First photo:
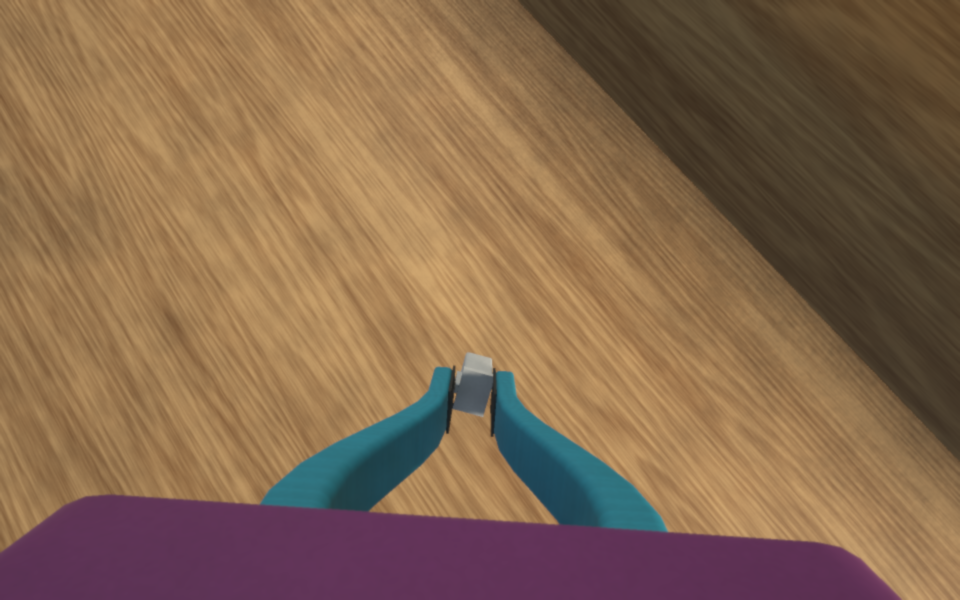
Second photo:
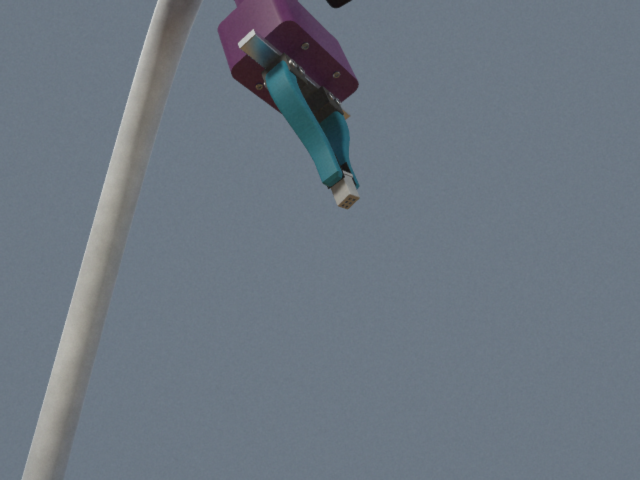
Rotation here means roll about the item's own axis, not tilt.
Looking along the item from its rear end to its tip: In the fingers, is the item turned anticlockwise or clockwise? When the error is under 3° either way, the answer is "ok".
clockwise
